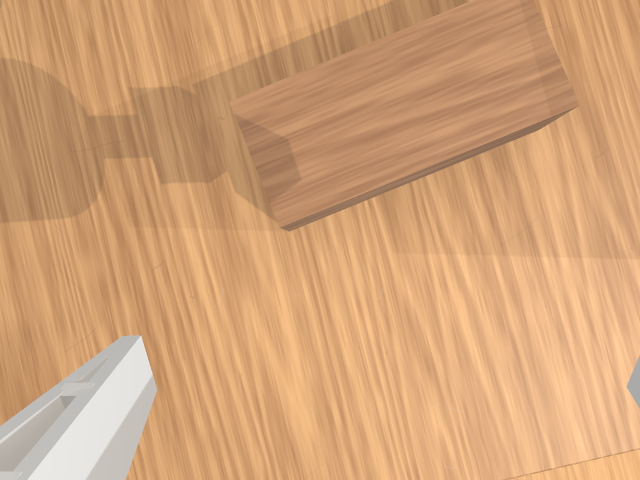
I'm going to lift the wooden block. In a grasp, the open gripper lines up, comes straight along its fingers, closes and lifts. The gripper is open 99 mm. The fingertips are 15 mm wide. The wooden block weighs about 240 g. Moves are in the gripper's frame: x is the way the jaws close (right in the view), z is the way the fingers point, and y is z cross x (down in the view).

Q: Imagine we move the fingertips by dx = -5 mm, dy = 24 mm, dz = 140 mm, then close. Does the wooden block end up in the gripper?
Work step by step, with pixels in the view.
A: Open fingertips: [251, 201] and [444, 197]
Their height above the table: 22 mm
Way in: clear.
The fingers overlap it by 24 mm from their tips.
They meet a corner or a slope.
That's too steep for friction to hold.
Answer: No.
